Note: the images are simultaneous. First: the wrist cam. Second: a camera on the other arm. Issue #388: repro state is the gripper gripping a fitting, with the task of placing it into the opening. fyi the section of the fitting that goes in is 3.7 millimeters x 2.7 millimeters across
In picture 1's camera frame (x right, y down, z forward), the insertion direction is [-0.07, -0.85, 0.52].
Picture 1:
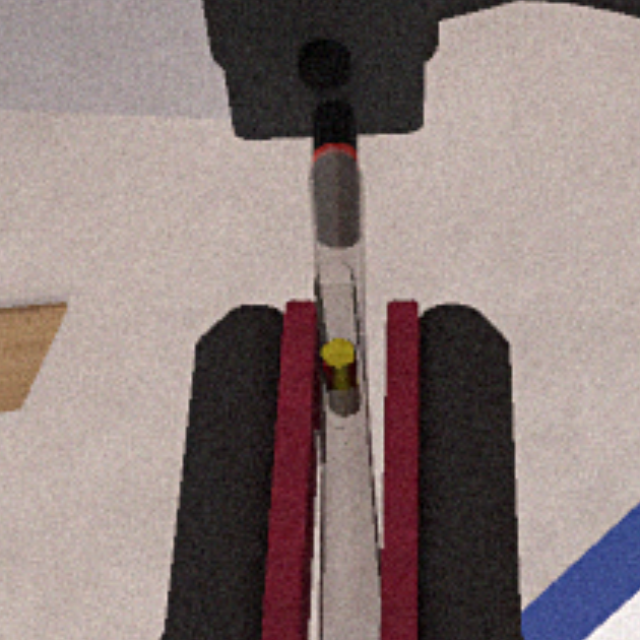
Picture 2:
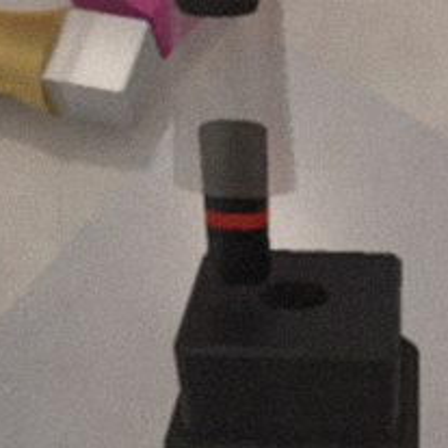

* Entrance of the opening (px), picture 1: (324, 65)
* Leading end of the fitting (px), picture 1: (334, 121)
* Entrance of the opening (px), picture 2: (294, 295)
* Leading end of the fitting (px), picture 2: (240, 274)
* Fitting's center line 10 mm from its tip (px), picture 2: (231, 101)
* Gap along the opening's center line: 1.5 mm
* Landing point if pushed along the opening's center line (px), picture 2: (242, 297)
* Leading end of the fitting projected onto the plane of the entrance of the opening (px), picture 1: (333, 103)
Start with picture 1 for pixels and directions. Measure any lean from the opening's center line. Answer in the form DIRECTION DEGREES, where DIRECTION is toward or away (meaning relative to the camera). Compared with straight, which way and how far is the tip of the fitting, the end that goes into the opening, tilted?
away 2
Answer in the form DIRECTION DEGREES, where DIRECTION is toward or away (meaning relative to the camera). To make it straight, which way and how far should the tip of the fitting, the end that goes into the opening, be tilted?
toward 2
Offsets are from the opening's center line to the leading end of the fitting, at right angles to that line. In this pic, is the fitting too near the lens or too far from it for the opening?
Too far
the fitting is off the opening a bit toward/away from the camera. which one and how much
away, 3.1 mm
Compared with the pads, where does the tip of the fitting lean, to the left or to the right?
Left
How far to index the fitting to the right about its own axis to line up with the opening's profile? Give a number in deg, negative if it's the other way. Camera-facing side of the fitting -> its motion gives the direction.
2
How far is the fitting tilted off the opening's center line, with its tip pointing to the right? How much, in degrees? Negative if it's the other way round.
1
